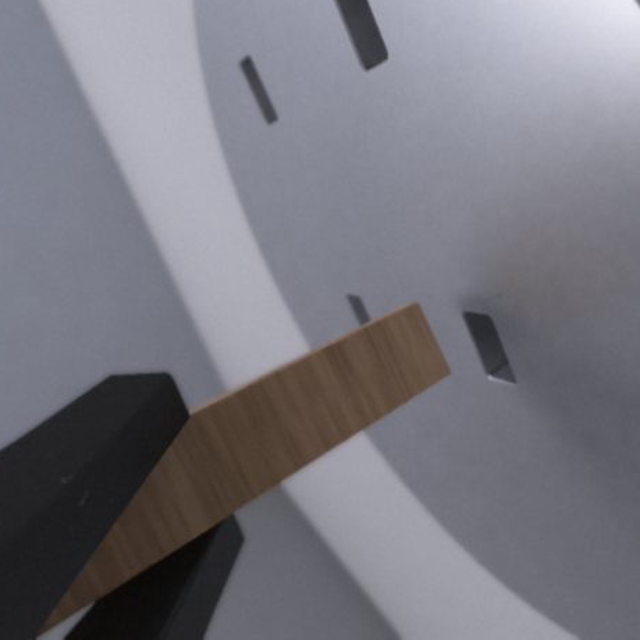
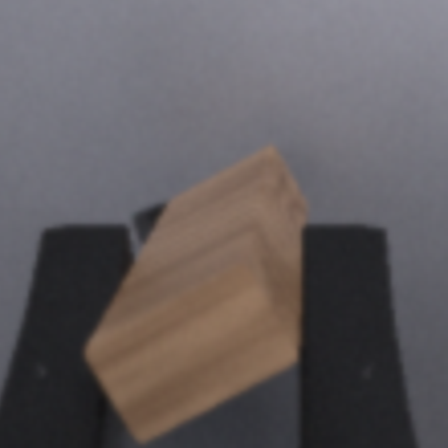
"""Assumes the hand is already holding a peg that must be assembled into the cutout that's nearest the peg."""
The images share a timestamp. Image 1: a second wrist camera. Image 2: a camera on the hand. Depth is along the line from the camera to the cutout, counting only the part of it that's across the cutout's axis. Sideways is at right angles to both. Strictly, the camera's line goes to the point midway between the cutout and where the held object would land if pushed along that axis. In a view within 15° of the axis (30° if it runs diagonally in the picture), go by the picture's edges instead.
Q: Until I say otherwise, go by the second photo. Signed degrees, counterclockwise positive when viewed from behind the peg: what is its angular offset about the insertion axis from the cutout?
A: +12.0
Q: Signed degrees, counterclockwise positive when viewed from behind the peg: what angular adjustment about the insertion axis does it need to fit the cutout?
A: -12.0
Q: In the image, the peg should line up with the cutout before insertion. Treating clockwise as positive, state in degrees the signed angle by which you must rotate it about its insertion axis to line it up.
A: +12.0°
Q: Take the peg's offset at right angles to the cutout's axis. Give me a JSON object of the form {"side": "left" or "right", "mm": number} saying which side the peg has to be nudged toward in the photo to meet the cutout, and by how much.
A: {"side": "left", "mm": 5}
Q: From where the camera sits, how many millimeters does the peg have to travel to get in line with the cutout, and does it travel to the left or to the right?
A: 5 mm, to the left
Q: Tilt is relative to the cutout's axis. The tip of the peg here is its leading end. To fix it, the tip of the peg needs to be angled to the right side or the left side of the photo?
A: It needs to be angled to the right side.
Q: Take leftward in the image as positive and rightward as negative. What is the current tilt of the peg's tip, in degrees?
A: 3.3°
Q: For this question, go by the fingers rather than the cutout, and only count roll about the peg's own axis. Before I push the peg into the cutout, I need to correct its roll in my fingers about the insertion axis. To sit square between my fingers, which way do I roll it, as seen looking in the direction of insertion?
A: Clockwise
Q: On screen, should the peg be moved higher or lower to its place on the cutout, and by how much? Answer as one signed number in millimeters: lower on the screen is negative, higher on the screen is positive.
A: -4 mm
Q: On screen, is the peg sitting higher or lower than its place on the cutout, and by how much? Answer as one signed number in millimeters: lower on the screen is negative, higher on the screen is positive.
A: +4 mm
